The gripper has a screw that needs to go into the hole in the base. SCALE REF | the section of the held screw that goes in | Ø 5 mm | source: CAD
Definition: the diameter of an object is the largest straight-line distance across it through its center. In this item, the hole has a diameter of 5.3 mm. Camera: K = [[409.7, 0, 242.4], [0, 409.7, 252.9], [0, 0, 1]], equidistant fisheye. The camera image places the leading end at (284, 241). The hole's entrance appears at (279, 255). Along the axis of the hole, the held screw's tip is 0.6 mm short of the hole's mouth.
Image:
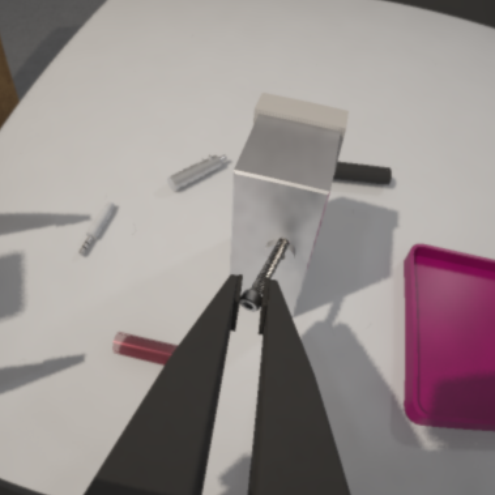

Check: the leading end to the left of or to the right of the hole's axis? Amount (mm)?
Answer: Right, 0.5 mm
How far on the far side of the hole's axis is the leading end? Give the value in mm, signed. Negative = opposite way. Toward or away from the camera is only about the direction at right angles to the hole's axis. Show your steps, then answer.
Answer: Leading end at (284, 241), hole at (279, 255)
Gap along the axis ≈ 0.6 mm
Pushed straight in, it lands at (284, 240)
Its miss has a component of 16.4 px to the near side
Scale that way ≈ 1.55 px/mm
Offset = 16.4 / 1.55 = 10.6 mm
Answer: -10.6
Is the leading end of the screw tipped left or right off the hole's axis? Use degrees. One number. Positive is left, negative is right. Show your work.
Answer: Leading end at (284, 241)
30 mm back along its center line: (251, 300)
If it were straight, that would be at (266, 305)
The difference has a component of 16.6 px left
At about 2.86 px/mm, that's 16.6 / 2.86 = 5.8 mm
Its rear end leans asin(5.8 / 30) = 11° that way, so its leading end points right
Answer: -11
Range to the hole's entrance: 16.9 cm
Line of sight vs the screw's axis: 52°
